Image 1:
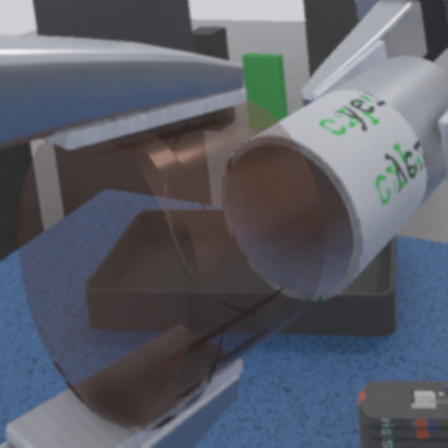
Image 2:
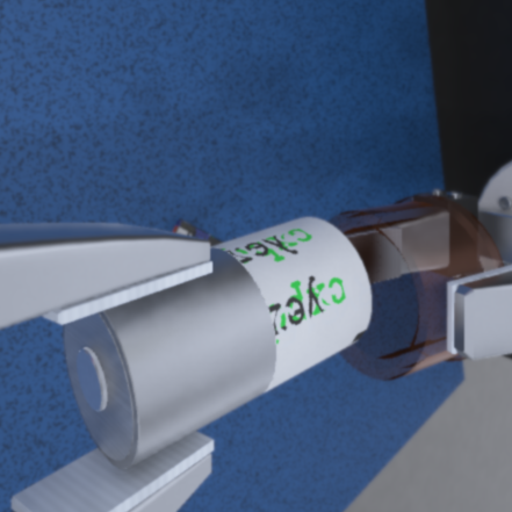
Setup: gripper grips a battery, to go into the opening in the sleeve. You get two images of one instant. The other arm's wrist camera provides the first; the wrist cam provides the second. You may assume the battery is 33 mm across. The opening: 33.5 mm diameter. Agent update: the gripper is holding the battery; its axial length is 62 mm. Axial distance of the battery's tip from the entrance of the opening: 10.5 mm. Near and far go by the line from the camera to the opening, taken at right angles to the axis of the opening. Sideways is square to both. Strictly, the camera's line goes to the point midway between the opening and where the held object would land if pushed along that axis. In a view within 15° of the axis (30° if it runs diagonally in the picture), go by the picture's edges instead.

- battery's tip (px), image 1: (285, 218)
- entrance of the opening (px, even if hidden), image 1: (232, 209)
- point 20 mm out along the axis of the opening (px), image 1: (300, 179)
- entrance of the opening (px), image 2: (362, 293)
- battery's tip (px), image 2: (321, 280)
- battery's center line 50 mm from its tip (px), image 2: (147, 355)
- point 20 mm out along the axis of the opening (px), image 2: (301, 308)
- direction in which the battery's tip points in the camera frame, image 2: [0.77, -0.12, 0.63]
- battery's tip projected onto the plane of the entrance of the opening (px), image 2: (352, 273)
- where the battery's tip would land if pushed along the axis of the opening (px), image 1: (248, 237)
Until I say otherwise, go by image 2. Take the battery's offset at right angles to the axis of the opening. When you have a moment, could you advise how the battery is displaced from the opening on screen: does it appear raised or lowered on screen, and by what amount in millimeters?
Raised, 5.4 mm
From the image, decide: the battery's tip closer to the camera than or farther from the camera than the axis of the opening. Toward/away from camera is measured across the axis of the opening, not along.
farther
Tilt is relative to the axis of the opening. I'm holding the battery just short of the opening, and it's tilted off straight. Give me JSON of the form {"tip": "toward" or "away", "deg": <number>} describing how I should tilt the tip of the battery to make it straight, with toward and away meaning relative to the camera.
{"tip": "toward", "deg": 4}
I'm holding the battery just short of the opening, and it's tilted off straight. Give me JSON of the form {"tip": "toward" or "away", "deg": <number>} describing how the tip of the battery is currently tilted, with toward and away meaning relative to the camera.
{"tip": "away", "deg": 4}
